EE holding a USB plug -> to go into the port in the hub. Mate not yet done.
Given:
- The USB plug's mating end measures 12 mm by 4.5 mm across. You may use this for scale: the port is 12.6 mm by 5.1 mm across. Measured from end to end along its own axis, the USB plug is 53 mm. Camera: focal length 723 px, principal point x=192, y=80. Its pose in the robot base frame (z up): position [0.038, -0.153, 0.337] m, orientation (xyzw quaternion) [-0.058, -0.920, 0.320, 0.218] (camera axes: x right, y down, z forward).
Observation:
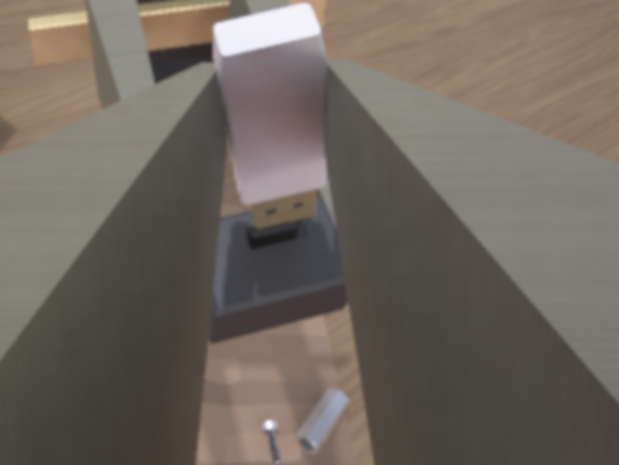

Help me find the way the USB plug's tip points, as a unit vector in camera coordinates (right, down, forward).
[0.14, 0.63, 0.76]

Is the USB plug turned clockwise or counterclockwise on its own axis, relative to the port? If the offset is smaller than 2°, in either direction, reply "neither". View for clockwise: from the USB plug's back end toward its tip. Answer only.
Clockwise

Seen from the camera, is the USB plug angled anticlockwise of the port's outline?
No

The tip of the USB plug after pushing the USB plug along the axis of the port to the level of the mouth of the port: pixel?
x=279, y=225

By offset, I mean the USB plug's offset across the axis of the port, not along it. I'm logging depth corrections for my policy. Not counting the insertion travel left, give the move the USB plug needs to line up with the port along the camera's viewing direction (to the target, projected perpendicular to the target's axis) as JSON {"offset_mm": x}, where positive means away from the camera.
{"offset_mm": -1.7}

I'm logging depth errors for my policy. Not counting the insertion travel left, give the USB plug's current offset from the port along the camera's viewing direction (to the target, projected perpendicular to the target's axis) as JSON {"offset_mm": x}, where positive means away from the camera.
{"offset_mm": 1.7}

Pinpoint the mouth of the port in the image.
x=276, y=231

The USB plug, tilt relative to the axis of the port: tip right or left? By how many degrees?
Right, 10°

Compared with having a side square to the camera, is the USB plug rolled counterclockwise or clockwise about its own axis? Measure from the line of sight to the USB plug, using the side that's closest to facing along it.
Counterclockwise

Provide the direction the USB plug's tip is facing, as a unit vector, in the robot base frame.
[-0.48, 0.10, -0.87]

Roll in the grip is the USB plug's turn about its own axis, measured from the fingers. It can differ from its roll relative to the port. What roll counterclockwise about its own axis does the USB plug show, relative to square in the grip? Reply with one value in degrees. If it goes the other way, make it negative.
13

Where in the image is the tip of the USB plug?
x=282, y=213

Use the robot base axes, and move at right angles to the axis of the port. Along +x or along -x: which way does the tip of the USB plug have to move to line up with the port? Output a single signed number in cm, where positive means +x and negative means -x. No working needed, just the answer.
0.11

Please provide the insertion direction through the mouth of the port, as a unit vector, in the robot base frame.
[-0.33, 0.05, -0.94]

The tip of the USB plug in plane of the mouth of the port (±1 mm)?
No

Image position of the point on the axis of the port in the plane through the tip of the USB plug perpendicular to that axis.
x=279, y=219

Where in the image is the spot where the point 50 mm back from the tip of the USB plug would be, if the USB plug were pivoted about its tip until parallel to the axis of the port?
x=327, y=42

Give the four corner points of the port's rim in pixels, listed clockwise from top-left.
x=242, y=227, x=301, y=213, x=310, y=235, x=250, y=250

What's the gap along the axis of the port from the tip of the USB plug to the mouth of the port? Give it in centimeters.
0.50 cm

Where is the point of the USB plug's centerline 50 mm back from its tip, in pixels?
x=267, y=43

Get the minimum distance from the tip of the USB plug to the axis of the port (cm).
0.17 cm
